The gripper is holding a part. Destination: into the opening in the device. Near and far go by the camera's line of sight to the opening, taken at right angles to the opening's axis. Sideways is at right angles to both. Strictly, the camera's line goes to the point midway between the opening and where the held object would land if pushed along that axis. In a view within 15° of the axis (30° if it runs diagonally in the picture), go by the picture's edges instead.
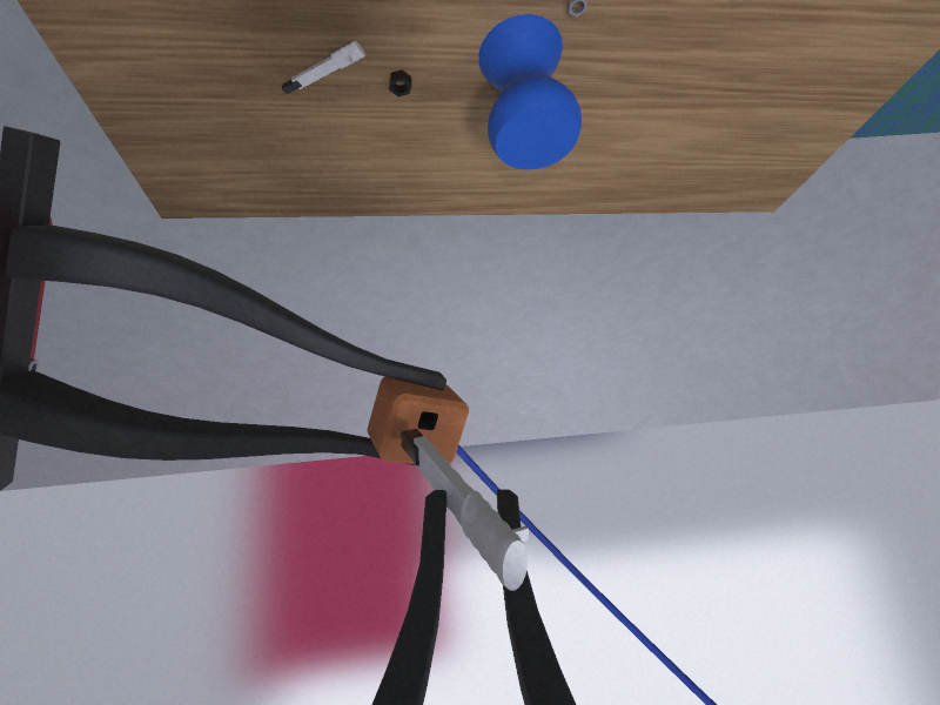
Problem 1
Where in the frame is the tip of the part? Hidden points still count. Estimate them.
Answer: (408, 436)
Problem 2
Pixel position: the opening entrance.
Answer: (428, 421)
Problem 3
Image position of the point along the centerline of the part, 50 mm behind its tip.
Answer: (497, 544)
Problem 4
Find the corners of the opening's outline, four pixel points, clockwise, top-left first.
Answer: (421, 411), (439, 413), (434, 430), (416, 428)
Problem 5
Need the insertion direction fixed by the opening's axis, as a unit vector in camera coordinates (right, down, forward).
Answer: [-0.39, -0.30, 0.87]
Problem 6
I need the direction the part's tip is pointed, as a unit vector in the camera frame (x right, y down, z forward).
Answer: [-0.42, -0.26, 0.87]
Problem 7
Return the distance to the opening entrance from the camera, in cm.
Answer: 14.7 cm
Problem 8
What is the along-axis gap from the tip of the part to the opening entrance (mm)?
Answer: 2.7 mm
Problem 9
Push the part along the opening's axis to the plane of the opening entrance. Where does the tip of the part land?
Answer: (405, 432)
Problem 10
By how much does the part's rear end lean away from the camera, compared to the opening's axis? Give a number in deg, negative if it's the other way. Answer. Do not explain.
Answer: -1.0
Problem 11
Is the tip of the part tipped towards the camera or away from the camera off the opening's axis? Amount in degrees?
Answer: away, 1.0°
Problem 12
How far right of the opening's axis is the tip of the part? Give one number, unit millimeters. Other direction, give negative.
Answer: -6.6
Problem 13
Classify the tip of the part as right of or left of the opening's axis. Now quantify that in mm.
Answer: left, 6.6 mm
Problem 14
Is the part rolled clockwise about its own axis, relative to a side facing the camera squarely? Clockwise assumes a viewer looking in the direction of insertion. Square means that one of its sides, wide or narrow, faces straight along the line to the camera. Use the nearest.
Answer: yes
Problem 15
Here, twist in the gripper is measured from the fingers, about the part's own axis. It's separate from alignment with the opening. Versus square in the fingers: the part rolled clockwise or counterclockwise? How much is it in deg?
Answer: clockwise, 0.6°
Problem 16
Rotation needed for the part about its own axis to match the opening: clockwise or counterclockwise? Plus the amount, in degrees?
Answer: clockwise, 17.3°
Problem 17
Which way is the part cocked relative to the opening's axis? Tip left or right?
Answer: left
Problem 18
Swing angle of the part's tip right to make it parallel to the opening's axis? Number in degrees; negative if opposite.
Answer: 3.2
